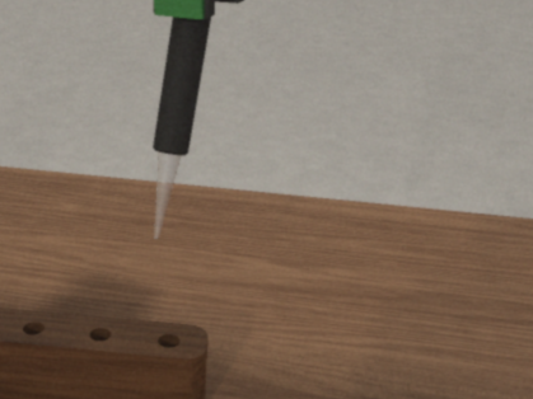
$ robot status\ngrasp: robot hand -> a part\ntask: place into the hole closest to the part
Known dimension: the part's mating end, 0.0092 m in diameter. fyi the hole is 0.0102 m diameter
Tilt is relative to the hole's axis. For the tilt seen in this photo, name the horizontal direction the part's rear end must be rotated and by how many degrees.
Left, 9.0°

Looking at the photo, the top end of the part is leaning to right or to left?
right

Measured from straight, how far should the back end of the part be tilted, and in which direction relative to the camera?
17.0°, toward the camera

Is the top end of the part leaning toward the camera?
No

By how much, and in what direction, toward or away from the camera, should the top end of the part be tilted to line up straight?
17.0° toward the camera

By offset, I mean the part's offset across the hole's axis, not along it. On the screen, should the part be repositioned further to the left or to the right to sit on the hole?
It should be repositioned further to the right.

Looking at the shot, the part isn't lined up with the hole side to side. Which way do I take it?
Right
